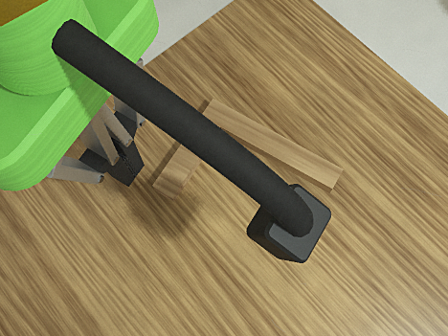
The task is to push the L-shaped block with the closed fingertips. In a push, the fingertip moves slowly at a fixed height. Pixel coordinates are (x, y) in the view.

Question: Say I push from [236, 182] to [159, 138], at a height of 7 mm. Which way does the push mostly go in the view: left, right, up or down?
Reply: left

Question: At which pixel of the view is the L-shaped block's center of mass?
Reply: [240, 149]

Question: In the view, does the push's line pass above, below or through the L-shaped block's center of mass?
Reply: Below it

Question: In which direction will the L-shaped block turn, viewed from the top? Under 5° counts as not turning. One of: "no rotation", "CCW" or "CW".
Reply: CW
